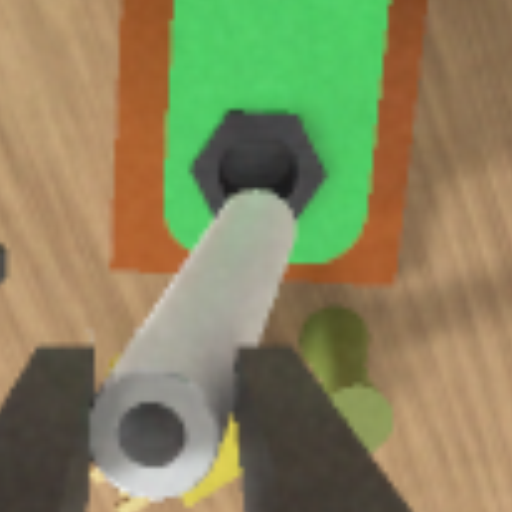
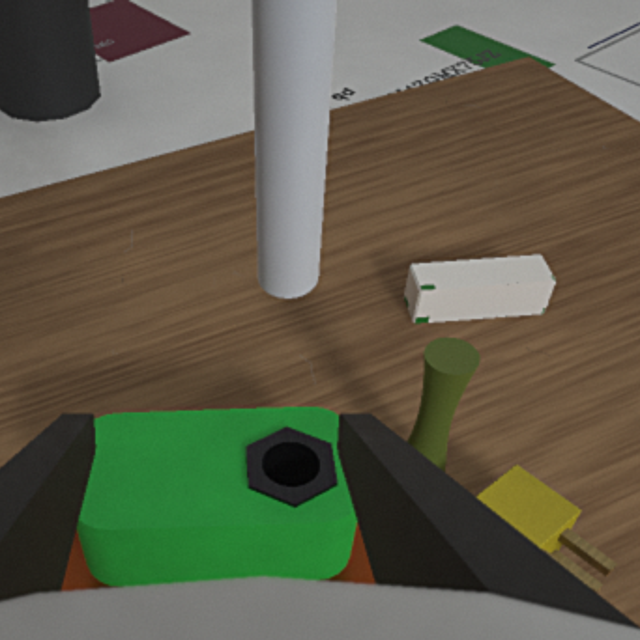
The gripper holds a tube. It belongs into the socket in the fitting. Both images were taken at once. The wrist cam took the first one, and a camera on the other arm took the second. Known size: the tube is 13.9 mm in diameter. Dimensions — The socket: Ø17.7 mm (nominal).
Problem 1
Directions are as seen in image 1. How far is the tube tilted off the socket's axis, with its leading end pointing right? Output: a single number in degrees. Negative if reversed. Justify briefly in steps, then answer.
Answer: Leading end at (256, 230)
50 mm back along its center line: (221, 297)
If it were straight, that would be at (267, 315)
The difference has a component of 45.7 px left
At about 7.2 px/mm, that's 45.7 / 7.2 = 6.3 mm
Its back end leans asin(6.3 / 50) = 7° that way, so its leading end points right
Answer: +7
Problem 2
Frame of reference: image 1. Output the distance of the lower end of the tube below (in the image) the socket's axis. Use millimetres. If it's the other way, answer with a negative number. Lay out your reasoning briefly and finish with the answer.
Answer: Leading end at (256, 230), socket at (258, 173)
Gap along the axis ≈ 72.5 mm
Pushed straight in, it lands at (245, 152)
Its miss has a component of 21.1 px toward the top of the picture
Scale that way ≈ 4.52 px/mm
Offset = 21.1 / 4.52 = 4.7 mm
Answer: -4.7
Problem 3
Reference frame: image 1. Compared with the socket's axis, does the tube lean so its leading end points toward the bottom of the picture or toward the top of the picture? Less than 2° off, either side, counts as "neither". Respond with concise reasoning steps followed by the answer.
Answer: Leading end at (256, 230)
50 mm back along its center line: (221, 297)
If it were straight, that would be at (267, 315)
The difference has a component of 16.3 px toward the top of the picture
At about 6.9 px/mm, that's 16.3 / 6.9 = 2.4 mm
Its back end leans asin(2.4 / 50) = 3° that way, so its leading end points toward the bottom of the picture
Answer: Down
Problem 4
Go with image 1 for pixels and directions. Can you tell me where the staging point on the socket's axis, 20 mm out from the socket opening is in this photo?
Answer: (261, 192)
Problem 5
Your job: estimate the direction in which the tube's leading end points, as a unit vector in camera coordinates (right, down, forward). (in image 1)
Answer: [0.17, -0.30, 0.94]
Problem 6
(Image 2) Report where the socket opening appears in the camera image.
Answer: (290, 463)
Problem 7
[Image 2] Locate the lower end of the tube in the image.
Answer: (287, 275)
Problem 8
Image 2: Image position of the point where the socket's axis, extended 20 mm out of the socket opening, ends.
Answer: (294, 419)
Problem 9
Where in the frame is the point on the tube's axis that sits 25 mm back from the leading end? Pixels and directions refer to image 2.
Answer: (289, 187)
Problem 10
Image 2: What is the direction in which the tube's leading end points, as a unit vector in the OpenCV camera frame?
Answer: [0.07, 0.54, 0.84]
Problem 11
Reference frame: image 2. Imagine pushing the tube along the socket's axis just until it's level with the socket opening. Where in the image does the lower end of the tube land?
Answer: (276, 472)
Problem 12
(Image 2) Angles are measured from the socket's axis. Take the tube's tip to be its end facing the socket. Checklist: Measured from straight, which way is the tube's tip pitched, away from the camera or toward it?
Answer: The tip is pitched 8° away from the camera.
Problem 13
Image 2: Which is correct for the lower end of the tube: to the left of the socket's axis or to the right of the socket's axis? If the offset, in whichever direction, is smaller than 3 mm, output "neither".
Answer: Left
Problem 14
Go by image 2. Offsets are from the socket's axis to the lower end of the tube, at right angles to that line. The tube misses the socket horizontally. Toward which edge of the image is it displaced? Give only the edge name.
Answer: left
